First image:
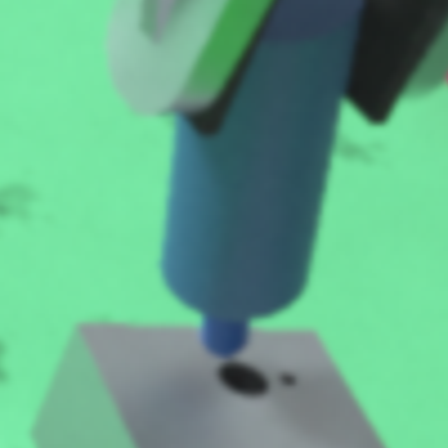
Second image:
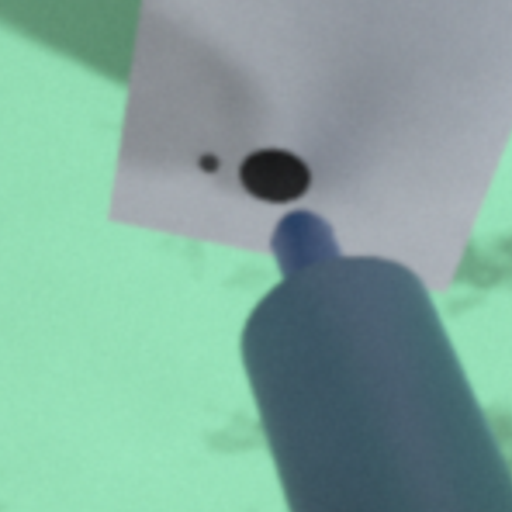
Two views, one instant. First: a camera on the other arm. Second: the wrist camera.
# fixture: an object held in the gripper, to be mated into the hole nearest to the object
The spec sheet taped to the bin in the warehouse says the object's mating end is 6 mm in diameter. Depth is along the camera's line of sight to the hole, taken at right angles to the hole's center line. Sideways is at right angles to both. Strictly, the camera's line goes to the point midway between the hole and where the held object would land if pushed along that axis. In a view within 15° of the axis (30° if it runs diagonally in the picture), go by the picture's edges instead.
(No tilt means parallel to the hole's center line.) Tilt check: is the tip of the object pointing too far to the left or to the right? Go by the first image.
right
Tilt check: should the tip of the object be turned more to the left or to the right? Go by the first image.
left
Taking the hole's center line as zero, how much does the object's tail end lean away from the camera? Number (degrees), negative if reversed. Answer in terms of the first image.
-16
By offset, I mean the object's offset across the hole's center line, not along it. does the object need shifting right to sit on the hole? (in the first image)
yes
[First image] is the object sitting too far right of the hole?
no
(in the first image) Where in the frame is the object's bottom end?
(222, 344)
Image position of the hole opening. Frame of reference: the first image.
(243, 379)
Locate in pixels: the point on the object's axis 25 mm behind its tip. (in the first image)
(243, 203)
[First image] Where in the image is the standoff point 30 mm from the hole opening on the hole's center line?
(340, 187)
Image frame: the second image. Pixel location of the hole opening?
(274, 176)
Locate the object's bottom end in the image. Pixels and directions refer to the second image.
(297, 227)
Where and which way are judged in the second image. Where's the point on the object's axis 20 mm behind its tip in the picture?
(355, 379)
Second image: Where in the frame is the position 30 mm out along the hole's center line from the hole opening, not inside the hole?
(237, 423)
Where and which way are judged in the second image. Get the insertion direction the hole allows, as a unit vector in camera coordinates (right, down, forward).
[0.08, -0.72, 0.69]
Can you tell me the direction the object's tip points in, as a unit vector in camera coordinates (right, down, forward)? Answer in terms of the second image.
[-0.25, -0.68, 0.69]
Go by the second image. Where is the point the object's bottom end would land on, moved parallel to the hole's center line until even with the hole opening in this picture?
(300, 204)
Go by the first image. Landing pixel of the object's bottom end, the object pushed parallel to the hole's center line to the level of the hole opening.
(213, 364)
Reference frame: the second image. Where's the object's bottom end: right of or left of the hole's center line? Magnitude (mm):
2.7 mm right
